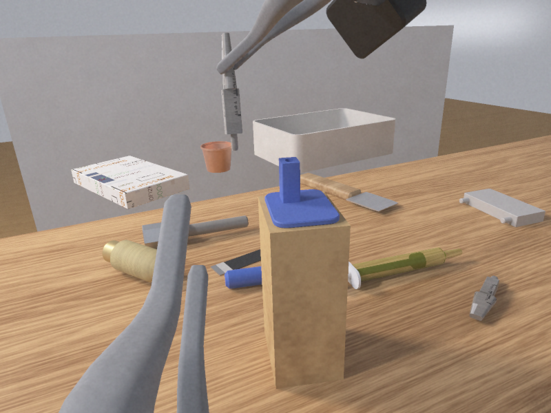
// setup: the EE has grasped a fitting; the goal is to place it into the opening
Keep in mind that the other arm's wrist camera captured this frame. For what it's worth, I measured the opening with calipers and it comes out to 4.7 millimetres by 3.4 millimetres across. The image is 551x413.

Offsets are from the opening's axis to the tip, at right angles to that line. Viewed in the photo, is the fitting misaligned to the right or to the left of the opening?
Left
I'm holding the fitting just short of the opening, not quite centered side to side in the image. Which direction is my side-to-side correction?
Rightward.
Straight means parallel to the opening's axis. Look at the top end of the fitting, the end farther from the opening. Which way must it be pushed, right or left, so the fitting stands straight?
Right
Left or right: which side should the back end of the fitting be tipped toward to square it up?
Right
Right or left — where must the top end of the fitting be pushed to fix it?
It must be pushed to the right.
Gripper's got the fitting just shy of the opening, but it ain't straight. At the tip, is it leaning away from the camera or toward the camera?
Toward
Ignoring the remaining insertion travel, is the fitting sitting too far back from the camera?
Yes.
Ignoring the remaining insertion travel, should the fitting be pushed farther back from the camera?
No.
